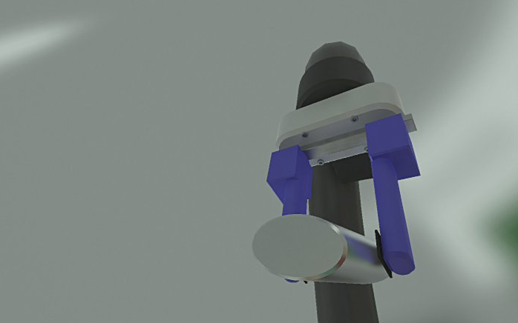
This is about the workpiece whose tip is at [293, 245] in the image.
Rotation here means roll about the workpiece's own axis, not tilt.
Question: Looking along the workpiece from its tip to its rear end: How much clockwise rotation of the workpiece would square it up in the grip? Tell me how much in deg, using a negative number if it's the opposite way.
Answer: -9

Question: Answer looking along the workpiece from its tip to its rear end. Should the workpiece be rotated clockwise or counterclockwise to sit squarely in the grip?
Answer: Counterclockwise

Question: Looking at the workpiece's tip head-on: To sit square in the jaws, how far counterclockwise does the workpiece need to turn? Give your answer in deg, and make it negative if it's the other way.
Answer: 9
